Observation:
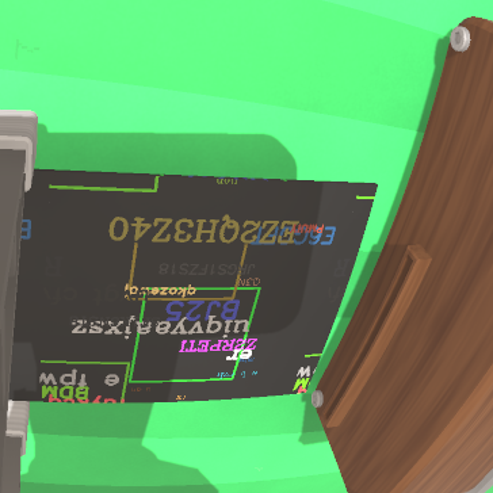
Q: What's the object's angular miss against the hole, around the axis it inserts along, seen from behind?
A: 7 degrees counterclockwise
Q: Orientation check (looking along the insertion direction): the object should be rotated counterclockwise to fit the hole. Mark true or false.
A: False
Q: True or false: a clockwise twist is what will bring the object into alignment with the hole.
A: True
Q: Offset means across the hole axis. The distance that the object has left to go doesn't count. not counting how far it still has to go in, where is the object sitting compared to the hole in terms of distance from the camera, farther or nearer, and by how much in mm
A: nearer, 12.1 mm
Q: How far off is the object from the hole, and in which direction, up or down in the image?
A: 11.6 mm up
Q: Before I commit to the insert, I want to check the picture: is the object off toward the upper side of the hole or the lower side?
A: It's off toward the upper side in the picture.
